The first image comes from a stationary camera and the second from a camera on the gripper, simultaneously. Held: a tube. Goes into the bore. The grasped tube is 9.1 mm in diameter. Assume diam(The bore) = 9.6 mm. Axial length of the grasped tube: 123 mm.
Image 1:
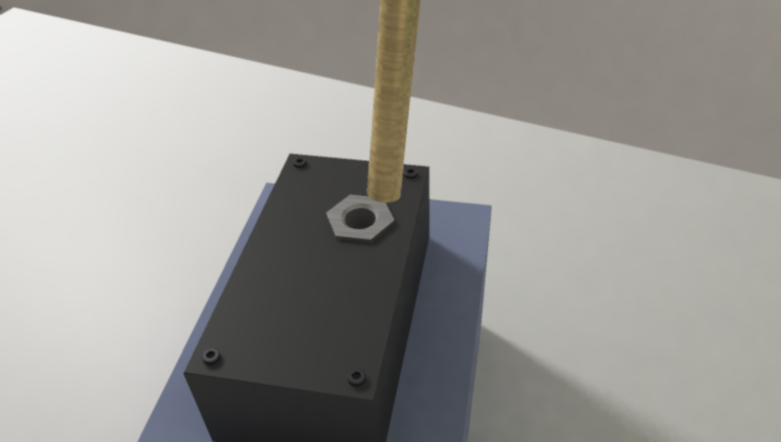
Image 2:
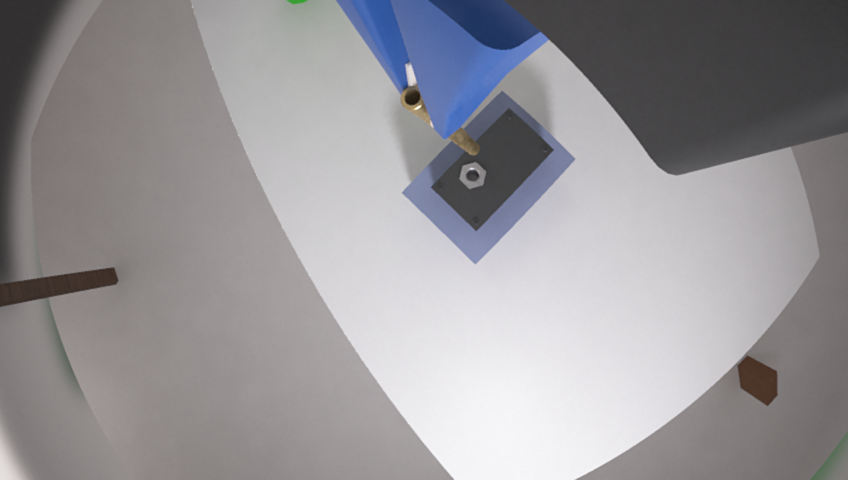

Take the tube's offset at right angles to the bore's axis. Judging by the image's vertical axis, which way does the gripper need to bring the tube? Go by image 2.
Down
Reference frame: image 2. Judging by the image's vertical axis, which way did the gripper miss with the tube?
Up
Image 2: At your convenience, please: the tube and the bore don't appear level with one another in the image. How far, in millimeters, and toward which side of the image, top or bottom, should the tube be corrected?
Toward the bottom, 15.9 mm
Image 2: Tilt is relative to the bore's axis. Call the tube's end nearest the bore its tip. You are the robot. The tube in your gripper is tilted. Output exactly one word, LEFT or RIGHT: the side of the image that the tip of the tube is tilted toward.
RIGHT
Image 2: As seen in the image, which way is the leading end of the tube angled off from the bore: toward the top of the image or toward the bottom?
top
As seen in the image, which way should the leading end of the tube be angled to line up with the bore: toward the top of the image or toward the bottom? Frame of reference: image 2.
bottom
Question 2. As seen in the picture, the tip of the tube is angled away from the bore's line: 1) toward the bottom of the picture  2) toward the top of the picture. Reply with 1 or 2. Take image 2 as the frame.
2
